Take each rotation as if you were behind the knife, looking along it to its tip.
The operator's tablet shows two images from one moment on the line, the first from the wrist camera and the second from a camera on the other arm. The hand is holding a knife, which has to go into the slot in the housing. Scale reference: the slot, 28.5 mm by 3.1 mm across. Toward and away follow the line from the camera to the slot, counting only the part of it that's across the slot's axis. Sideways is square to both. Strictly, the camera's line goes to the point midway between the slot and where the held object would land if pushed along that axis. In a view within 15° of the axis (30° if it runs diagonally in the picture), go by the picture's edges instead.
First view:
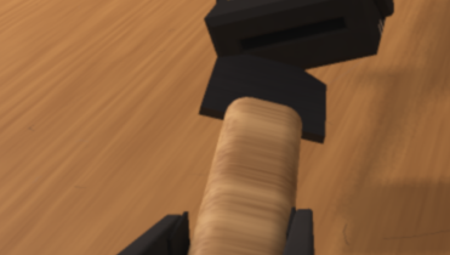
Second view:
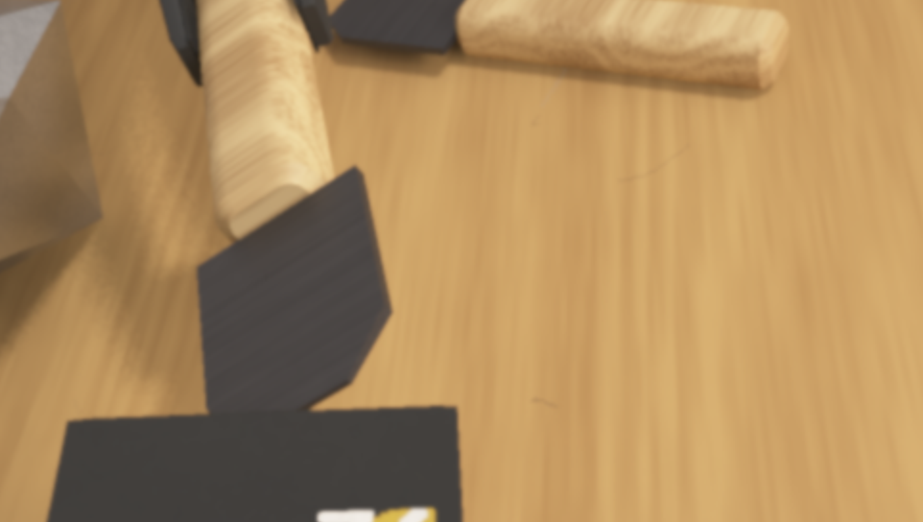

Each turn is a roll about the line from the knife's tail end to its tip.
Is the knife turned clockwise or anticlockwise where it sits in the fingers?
clockwise
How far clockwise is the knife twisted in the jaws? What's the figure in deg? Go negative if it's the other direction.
17.6
